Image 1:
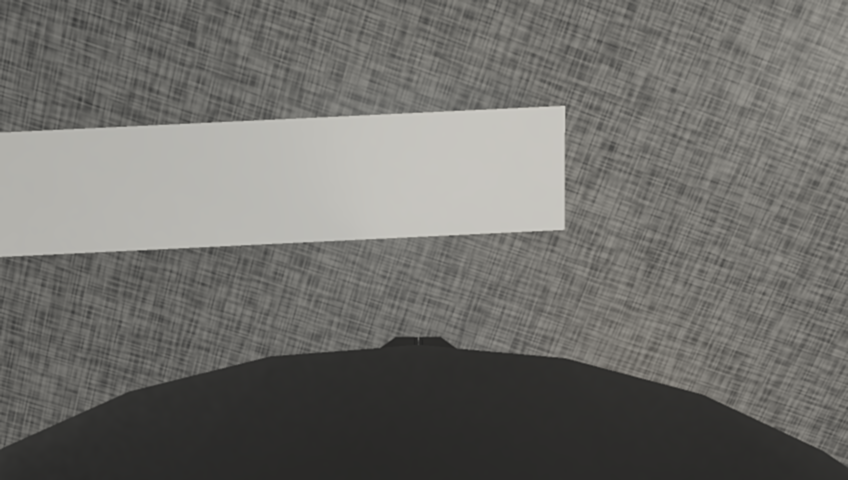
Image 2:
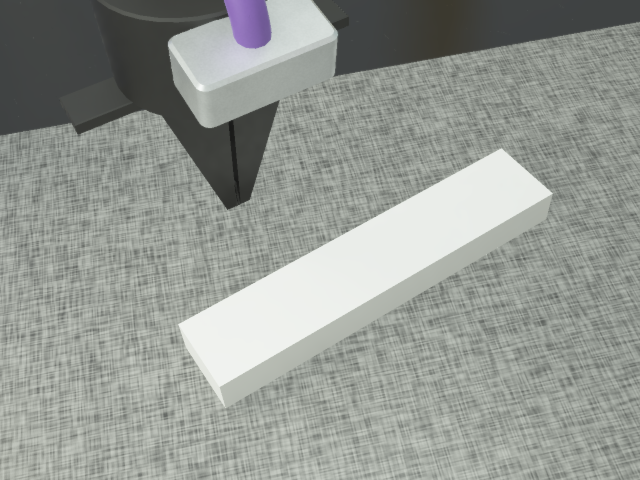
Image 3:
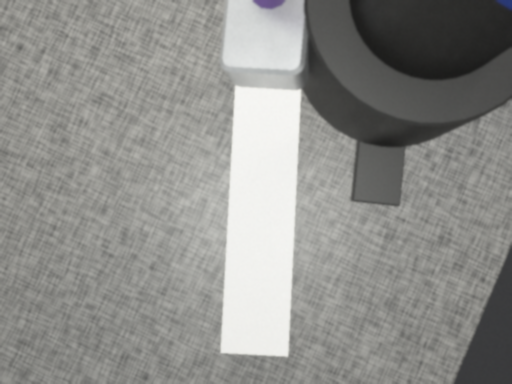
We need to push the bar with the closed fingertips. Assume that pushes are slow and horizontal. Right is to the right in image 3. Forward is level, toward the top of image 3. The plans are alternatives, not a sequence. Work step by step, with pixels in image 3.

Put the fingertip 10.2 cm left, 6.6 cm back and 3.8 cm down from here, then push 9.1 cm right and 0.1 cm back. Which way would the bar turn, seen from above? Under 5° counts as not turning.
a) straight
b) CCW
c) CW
Center of mass: (262, 190)
Path: (191, 211) to (323, 211)
Looking along the push, its line passes 1.5 cm right of the center of mass.
Pushing on the right turns it counterclockwise.
Answer: b

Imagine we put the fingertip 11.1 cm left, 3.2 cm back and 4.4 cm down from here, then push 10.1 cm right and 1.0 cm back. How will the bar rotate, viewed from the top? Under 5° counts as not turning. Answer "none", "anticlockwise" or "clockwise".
Center of mass: (262, 190)
Path: (180, 162) to (324, 177)
Looking along the push, its line passes 1.3 cm left of the center of mass.
Pushing on the left turns it clockwise.
Answer: clockwise

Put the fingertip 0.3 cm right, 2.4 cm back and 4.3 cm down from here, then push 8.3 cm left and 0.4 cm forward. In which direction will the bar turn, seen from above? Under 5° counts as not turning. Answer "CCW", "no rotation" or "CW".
Center of mass: (262, 190)
Path: (343, 151) to (224, 144)
Looking along the push, its line passes 3.0 cm right of the center of mass.
Pushing on the right turns it counterclockwise.
Answer: CCW
